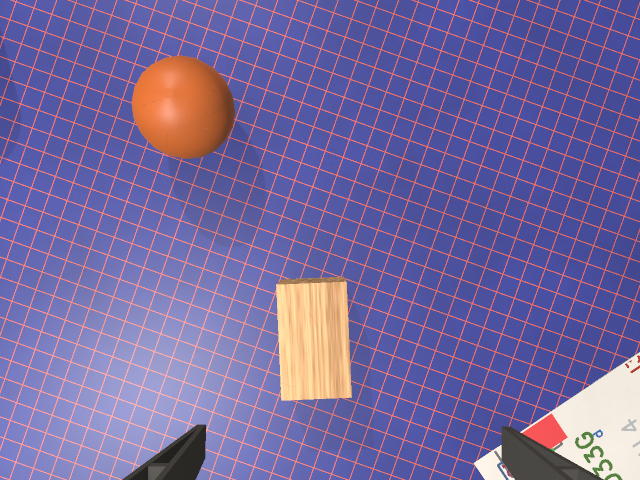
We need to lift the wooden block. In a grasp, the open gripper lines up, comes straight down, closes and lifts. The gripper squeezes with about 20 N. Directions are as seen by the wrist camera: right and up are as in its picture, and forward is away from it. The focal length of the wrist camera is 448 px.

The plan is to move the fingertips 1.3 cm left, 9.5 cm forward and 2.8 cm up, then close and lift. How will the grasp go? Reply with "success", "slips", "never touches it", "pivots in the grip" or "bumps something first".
success

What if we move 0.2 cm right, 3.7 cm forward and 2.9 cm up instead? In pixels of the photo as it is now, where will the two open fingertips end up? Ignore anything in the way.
[236, 322] and [467, 323]

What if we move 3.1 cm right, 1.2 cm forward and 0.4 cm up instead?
[308, 412] and [579, 413]

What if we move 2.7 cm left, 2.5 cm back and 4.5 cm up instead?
[68, 304] and [432, 307]
